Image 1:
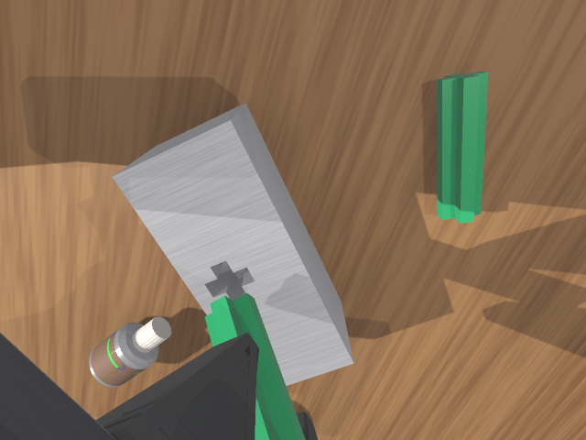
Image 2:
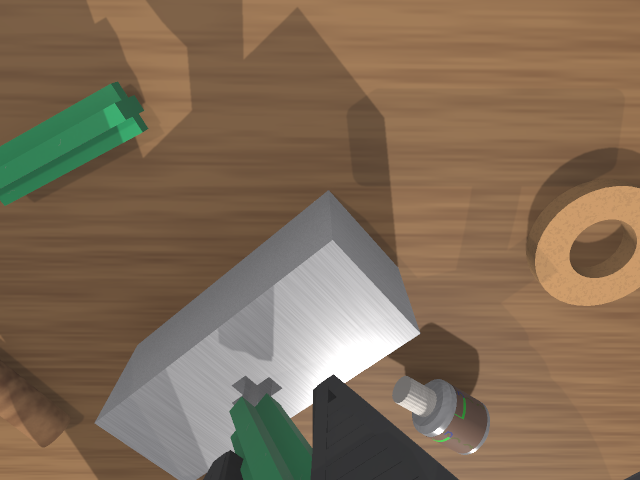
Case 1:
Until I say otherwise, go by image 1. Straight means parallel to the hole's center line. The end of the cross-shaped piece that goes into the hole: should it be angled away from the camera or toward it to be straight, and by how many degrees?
Away from the camera, 19°

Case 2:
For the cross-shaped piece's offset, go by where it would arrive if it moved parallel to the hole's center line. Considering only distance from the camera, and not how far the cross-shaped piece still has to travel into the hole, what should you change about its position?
Move it closer to the camera

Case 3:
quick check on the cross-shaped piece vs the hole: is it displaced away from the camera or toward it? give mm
away from the camera, 1 mm

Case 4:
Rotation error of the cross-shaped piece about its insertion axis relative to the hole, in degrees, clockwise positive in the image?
-3

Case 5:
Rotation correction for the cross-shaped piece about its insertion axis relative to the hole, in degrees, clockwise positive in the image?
+3

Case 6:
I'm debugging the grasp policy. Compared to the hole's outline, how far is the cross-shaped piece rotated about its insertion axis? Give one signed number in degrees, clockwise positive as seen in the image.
-3°

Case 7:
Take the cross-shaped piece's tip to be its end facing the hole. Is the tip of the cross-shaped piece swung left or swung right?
It's swung left.

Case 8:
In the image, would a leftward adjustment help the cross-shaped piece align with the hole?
Yes

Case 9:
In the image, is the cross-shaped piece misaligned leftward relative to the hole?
No
